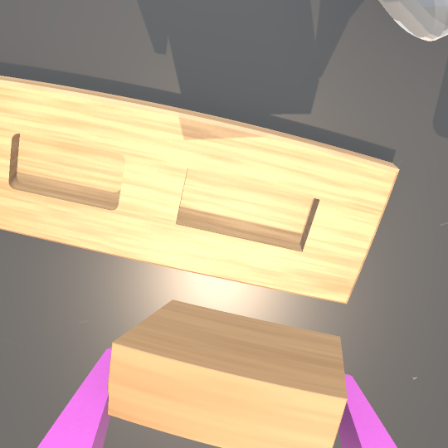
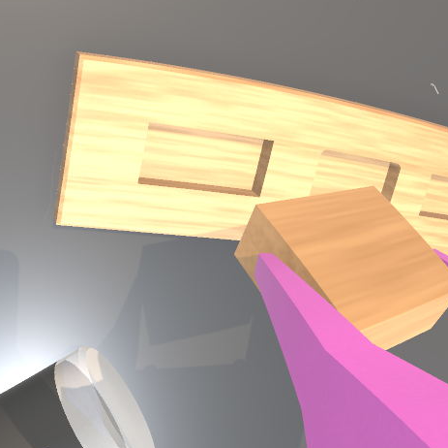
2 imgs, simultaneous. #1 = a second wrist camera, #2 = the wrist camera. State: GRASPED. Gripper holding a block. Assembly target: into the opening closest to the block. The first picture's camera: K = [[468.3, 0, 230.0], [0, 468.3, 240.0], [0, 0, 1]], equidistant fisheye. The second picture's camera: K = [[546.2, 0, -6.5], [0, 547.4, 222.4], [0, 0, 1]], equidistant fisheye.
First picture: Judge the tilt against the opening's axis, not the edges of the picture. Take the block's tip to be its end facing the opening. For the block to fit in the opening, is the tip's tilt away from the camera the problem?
Yes

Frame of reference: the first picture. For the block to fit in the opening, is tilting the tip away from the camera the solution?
No

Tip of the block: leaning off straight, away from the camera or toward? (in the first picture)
Away

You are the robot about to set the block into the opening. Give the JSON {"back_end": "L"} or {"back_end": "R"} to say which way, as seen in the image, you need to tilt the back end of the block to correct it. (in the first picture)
{"back_end": "R"}

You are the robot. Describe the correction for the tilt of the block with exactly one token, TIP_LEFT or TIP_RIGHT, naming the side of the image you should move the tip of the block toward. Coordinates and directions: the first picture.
TIP_LEFT

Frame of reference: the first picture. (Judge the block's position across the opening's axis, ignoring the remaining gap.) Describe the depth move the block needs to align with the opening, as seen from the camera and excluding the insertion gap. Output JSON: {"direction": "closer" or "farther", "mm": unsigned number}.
{"direction": "closer", "mm": 7.7}

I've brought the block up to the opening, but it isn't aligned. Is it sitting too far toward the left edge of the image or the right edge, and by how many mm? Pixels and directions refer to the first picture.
The left edge, 2.1 mm

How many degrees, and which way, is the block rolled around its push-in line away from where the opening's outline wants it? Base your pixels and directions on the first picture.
5° counterclockwise.
